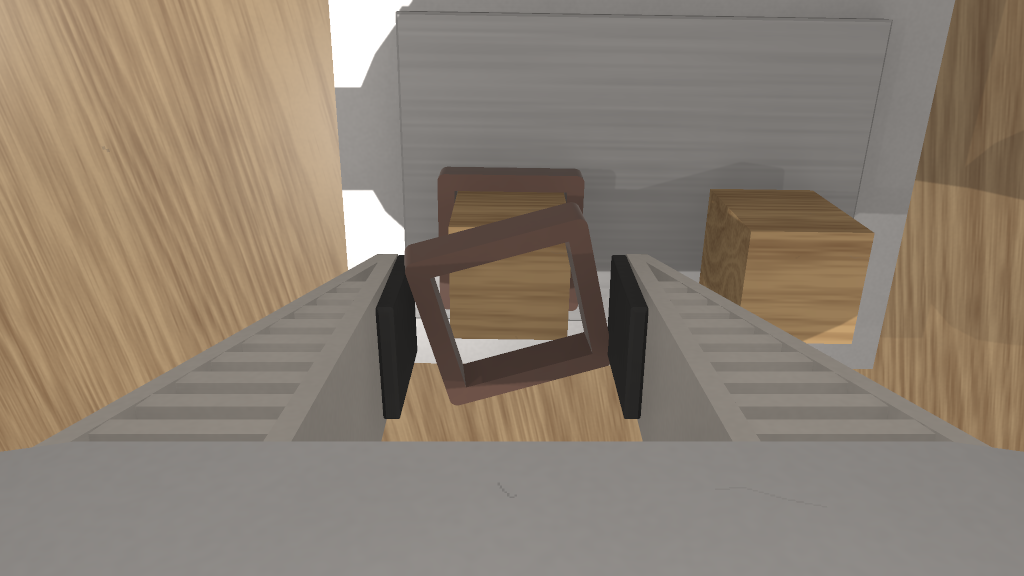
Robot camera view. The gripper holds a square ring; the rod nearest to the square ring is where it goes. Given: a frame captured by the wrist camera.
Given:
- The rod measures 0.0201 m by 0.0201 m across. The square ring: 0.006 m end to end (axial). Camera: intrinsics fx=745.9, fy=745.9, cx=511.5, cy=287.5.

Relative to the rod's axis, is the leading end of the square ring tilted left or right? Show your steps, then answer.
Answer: Leading end at (509, 296)
10 mm back along its center line: (518, 330)
If it were straight, that would be at (509, 322)
The difference has a component of 9.0 px right
At about 6.71 px/mm, that's 9.0 / 6.71 = 1.3 mm
Its back end leans asin(1.3 / 10) = 7° that way, so its leading end points left
Answer: Left
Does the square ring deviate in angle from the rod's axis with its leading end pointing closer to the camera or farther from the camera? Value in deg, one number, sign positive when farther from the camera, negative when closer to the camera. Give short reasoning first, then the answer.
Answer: If it were straight, the square ring would be seen about 23° from end-on
It's seen about 32° from end-on
Its back end leans 32 - 23 = 9° farther from the camera, so its leading end points closer to the camera
Answer: -9
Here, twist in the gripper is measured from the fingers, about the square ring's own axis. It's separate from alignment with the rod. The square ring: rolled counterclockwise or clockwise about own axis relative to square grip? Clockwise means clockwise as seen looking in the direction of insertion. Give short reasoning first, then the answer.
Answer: Across its leading end, its midline runs from (427, 318) to (592, 274)
Square in the fingers, that would run from (424, 302) to (593, 290)
So it's rolled about 13° counterclockwise
Answer: Counterclockwise
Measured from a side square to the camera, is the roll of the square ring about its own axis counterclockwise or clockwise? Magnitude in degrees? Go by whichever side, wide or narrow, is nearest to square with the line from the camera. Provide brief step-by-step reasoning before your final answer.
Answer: Across its leading end, its midline runs from (427, 318) to (592, 274)
Square to the camera, that would run from (427, 317) to (592, 275)
So it's rolled about 1° counterclockwise
Answer: 1° counterclockwise
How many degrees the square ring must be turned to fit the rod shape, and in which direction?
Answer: 14° clockwise
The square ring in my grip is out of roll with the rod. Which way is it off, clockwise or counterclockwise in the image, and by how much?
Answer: Counterclockwise, by 14°.
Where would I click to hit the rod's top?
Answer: (509, 285)
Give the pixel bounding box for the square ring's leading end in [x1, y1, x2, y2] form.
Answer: [402, 199, 605, 383]
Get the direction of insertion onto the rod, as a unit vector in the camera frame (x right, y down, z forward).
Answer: [0.00, -0.38, 0.93]
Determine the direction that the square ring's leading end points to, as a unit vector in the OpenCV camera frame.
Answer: [-0.13, -0.50, 0.85]
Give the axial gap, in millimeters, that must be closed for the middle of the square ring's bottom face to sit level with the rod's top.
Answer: 4.8 mm
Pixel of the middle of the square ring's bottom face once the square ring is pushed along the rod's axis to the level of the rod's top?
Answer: (509, 285)
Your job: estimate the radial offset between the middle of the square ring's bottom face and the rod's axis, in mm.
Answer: 0.0
